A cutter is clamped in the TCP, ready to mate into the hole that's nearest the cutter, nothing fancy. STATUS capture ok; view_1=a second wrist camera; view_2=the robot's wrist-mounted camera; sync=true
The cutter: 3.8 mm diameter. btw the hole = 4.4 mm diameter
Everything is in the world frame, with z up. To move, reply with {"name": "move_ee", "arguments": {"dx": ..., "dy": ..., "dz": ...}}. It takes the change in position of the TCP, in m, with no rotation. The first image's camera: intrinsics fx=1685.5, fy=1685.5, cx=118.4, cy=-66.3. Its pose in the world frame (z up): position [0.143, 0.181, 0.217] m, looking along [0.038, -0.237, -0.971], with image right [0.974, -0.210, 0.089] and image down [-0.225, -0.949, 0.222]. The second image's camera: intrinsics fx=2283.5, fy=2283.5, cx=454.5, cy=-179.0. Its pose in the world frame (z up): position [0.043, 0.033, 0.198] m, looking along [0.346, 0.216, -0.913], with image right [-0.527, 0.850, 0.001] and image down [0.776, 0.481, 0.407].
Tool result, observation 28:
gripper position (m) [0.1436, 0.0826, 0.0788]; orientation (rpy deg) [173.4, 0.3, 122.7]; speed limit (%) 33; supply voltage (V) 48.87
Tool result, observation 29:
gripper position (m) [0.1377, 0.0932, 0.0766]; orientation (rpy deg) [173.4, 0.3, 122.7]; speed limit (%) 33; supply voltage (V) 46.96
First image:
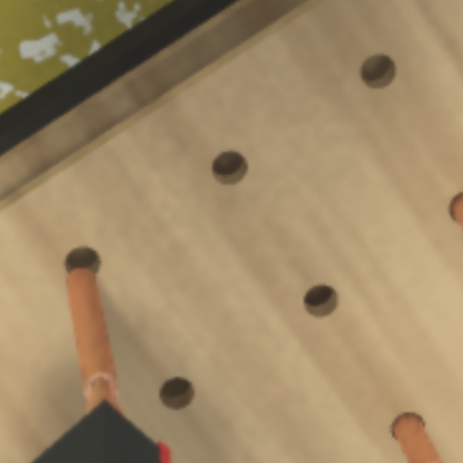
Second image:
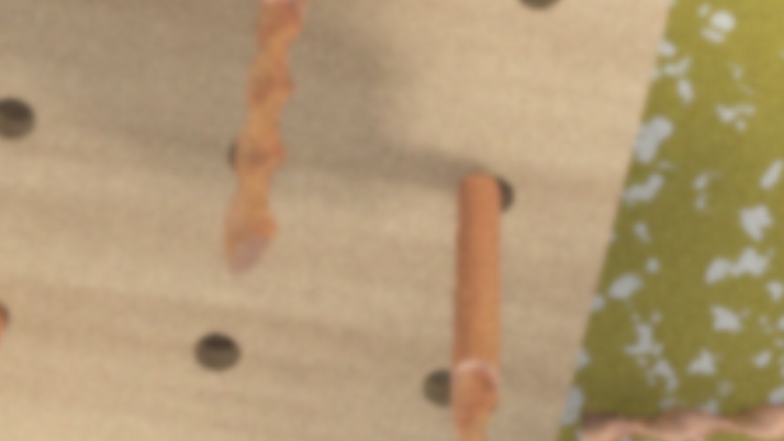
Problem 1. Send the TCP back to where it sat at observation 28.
{"name": "move_ee", "arguments": {"dx": 0.0059, "dy": -0.0106, "dz": 0.0022}}

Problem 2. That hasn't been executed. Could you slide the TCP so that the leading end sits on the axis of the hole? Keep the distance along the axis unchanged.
{"name": "move_ee", "arguments": {"dx": 0.0007, "dy": 0.0017, "dz": 0.0000}}
